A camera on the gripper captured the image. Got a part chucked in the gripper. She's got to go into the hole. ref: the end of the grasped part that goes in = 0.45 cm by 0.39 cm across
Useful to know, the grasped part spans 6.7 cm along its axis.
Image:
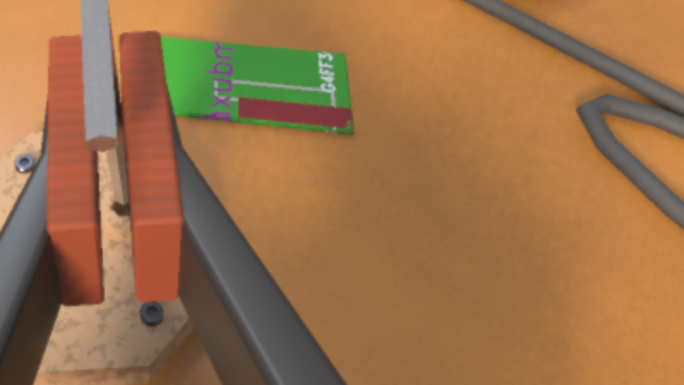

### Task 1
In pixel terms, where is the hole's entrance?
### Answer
(124, 205)
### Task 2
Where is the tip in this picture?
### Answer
(123, 195)
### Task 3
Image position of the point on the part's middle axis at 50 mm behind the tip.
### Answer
(103, 59)
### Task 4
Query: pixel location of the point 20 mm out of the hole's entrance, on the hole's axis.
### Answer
(123, 145)
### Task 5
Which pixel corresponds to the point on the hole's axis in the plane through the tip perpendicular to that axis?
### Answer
(123, 194)
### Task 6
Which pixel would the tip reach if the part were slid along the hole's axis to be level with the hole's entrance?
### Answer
(123, 206)
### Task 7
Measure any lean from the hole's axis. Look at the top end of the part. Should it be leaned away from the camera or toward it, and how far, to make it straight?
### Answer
Away from the camera, 9.7 degrees
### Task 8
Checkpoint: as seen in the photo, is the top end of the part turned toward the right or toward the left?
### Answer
left
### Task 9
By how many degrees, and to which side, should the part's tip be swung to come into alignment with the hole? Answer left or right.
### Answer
3.5 degrees, left
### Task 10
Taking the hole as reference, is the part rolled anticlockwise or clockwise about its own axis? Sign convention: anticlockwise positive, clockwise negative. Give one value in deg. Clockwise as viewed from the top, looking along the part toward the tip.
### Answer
22.2
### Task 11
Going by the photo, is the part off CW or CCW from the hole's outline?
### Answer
It's off 22.2° CCW.
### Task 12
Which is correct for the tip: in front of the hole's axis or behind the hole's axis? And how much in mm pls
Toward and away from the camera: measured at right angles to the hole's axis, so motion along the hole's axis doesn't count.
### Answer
0 mm
